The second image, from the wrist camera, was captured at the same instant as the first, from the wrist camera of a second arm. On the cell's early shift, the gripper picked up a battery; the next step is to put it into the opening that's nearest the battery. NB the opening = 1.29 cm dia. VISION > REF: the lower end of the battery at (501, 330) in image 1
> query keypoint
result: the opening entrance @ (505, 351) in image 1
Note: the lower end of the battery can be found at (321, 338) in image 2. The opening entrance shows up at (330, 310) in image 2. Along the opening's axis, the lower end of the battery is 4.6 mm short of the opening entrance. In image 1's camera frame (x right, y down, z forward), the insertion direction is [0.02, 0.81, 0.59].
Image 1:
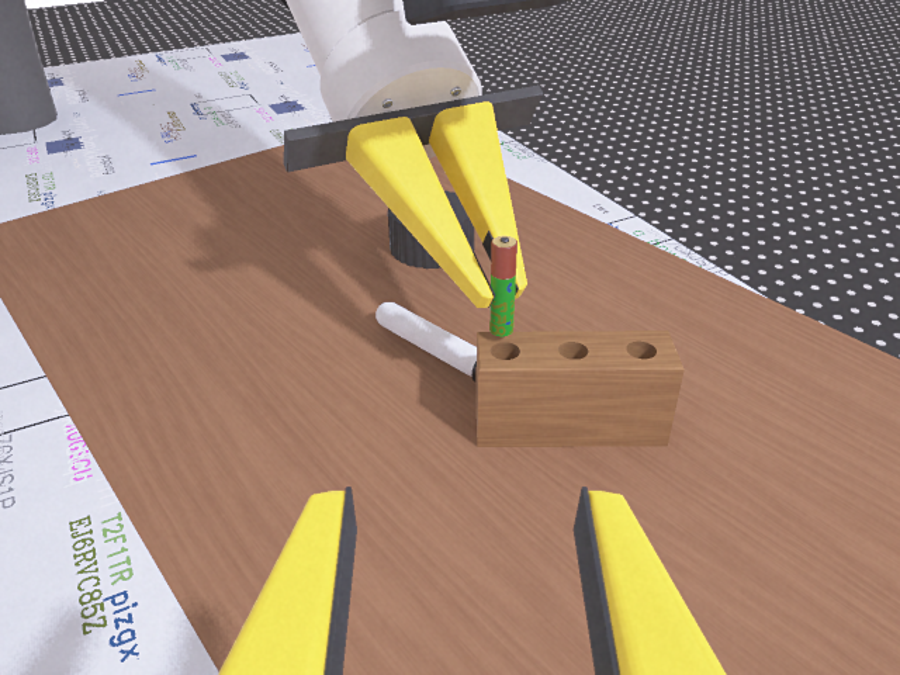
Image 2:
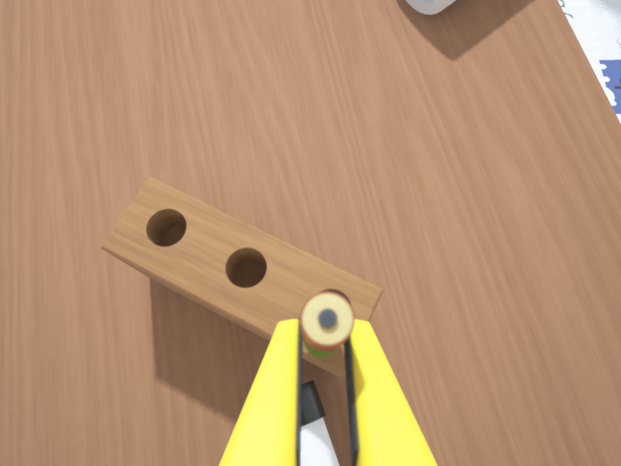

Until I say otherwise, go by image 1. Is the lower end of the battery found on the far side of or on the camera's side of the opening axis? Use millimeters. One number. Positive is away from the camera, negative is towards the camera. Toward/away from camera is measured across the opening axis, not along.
9
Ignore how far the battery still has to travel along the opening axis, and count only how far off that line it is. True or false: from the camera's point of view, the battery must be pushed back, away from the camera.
False
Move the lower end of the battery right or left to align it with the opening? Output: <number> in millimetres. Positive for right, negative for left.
2
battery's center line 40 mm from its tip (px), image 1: (504, 249)
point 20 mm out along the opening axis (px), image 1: (506, 312)
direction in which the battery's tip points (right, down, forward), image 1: [0.02, 0.81, 0.59]
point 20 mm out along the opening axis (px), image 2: (334, 298)
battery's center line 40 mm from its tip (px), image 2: (326, 321)
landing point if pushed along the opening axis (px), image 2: (321, 339)
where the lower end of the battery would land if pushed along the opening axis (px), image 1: (501, 338)
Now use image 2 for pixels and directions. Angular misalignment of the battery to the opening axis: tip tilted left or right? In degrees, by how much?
0.0 deg
